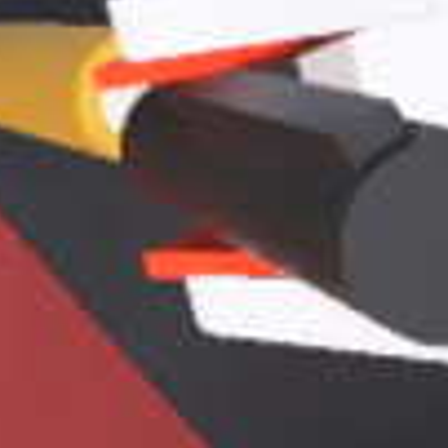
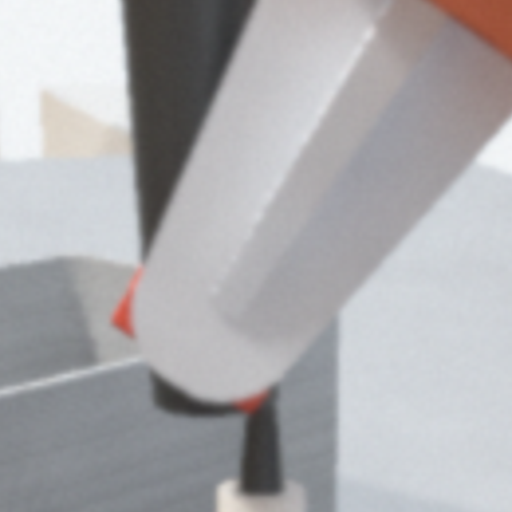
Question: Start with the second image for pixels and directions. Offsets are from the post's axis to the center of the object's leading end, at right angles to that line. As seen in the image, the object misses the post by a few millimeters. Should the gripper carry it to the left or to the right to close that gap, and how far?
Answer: To the right, 4 mm
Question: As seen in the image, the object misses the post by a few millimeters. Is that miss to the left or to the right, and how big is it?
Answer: To the left, 4 mm
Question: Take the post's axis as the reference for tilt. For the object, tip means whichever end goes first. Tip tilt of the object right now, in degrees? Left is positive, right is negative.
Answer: -3.2°
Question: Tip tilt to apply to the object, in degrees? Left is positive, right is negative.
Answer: +3.2°
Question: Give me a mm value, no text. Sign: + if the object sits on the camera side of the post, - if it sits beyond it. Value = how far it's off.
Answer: 1
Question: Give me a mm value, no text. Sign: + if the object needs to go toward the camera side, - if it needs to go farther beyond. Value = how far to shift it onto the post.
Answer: -1
